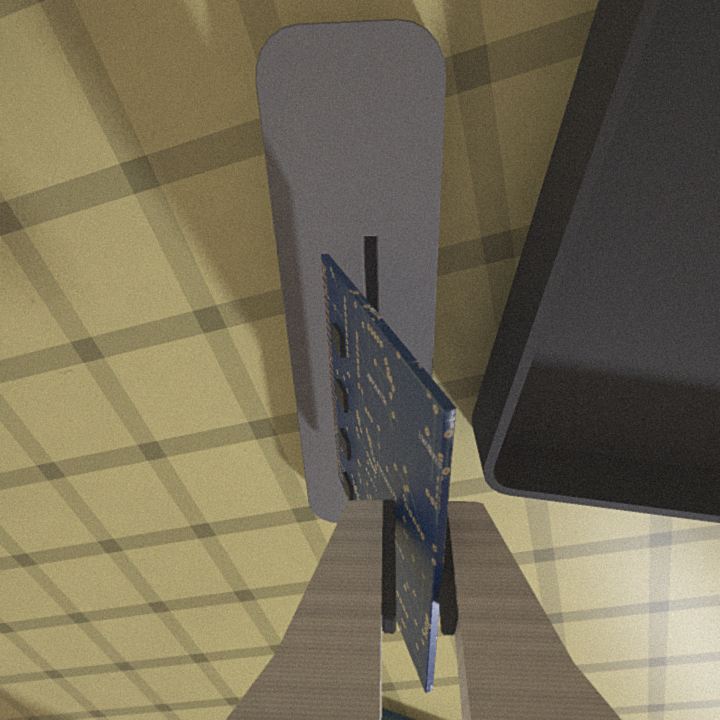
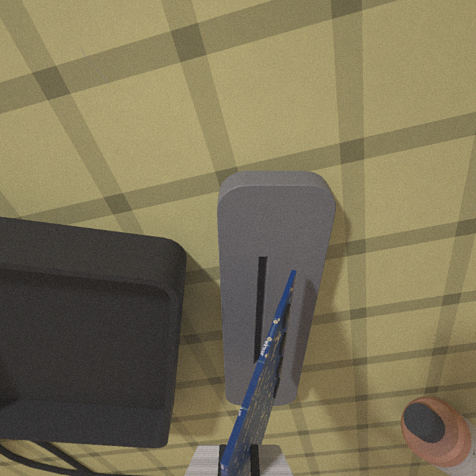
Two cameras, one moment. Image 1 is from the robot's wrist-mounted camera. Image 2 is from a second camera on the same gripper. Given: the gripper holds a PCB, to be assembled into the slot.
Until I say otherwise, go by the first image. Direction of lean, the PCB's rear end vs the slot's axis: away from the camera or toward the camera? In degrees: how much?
Toward, 2°
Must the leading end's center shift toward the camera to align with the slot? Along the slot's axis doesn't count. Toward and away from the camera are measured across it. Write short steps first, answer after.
The first image: leading end at (333, 379), slot at (373, 362)
The second image: leading end at (285, 331), slot at (259, 319)
Let g be the gap along the axis, d the offset away from the first image's camera, and s the offset to the right in the first image
s ≈ -9.3 mm
In the first image it looks 4.6 mm out along the axis: 0.52 g + 0.85 d + 0.06 s = 4.6
In the second image it looks 5.3 mm out along the axis: 0.78 g - 0.61 d - 0.14 s = 5.3
Solving: g = 6.7 mm, d = 2.0 mm
So: Yes
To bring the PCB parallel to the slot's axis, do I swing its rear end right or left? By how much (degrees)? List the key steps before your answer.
Leading end at (333, 379)
50 mm back along its center line: (414, 538)
If it were straight, that would be at (302, 550)
The difference has a component of 110.6 px right
At about 6.23 px/mm, that's 110.6 / 6.23 = 17.8 mm
Its rear end leans asin(17.8 / 50) = 21° that way, so its leading end points left
So: Left, 21°
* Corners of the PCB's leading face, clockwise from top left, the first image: (320, 259), (328, 258), (343, 470), (337, 472)
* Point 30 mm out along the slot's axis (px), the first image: (368, 438)
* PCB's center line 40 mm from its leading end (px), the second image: (251, 438)
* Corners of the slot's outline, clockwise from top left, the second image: (259, 257), (268, 257), (260, 364), (253, 364)
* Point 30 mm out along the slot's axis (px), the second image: (264, 392)
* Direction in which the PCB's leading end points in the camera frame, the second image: [0.36, -0.55, 0.75]
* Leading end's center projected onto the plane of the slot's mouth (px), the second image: (283, 317)
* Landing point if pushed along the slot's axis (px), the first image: (336, 365)
